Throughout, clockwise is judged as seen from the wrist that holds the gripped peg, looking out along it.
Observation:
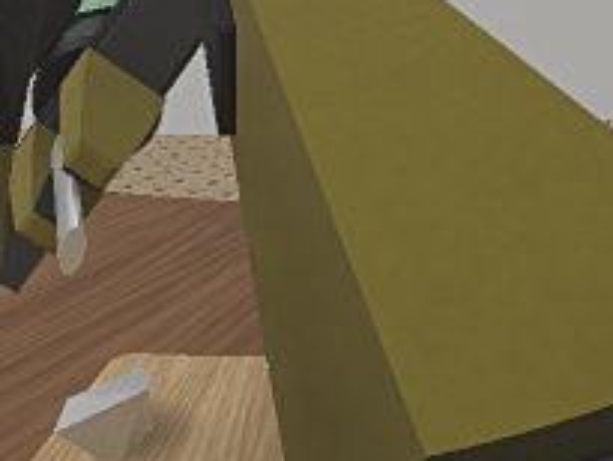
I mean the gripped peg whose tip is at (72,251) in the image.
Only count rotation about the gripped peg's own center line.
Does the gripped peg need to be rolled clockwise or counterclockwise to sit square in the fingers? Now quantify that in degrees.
Counterclockwise, 19 degrees
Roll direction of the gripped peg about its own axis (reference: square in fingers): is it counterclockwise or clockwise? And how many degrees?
Clockwise, 19 degrees
